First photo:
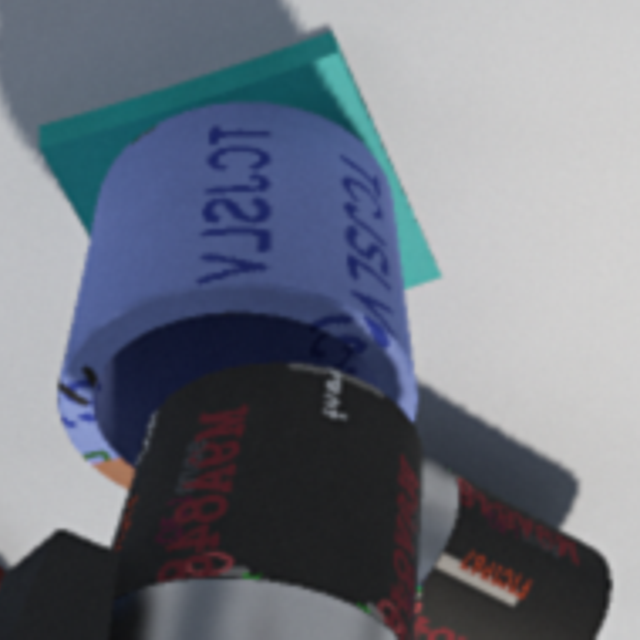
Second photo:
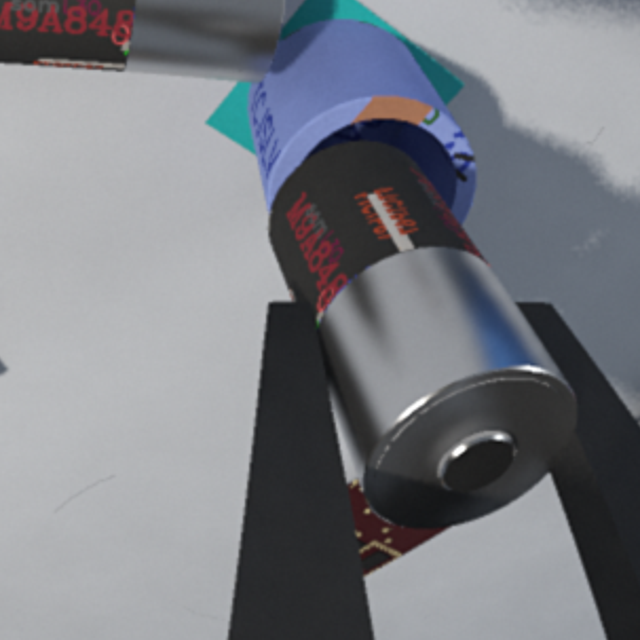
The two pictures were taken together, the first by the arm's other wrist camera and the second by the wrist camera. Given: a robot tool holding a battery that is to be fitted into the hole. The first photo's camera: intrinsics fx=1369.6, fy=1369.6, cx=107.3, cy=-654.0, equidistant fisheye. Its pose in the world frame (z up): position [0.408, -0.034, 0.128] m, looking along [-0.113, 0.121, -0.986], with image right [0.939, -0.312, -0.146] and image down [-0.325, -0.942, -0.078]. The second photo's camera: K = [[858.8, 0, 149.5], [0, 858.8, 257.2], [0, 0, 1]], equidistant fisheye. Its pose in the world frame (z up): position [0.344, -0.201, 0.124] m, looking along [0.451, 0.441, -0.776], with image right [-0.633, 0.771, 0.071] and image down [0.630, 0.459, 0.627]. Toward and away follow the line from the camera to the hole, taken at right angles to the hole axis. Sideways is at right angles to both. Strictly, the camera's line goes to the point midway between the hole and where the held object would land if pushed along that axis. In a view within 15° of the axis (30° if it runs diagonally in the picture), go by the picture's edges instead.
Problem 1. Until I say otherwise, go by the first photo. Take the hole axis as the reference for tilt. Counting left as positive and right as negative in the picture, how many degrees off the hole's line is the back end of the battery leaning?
6°

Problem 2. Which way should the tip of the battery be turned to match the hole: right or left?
Left

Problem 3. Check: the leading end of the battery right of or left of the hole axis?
right

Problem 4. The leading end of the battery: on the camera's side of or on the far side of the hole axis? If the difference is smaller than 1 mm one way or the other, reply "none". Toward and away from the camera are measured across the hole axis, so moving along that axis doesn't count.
far side

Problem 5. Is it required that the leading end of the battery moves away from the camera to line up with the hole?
no
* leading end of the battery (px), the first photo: (283, 456)
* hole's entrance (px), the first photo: (236, 411)
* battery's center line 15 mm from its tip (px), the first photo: (263, 565)
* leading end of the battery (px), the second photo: (349, 215)
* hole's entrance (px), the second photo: (374, 195)
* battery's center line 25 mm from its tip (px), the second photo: (404, 317)
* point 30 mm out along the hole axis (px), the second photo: (421, 317)
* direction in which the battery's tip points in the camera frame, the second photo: [-0.10, -0.57, 0.82]
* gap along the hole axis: 4.6 mm
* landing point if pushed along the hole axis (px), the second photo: (344, 199)
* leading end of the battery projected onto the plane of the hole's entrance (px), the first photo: (283, 424)

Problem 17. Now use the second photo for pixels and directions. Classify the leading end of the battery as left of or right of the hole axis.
left

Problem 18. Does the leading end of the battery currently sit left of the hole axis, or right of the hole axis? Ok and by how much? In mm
4.8 mm left
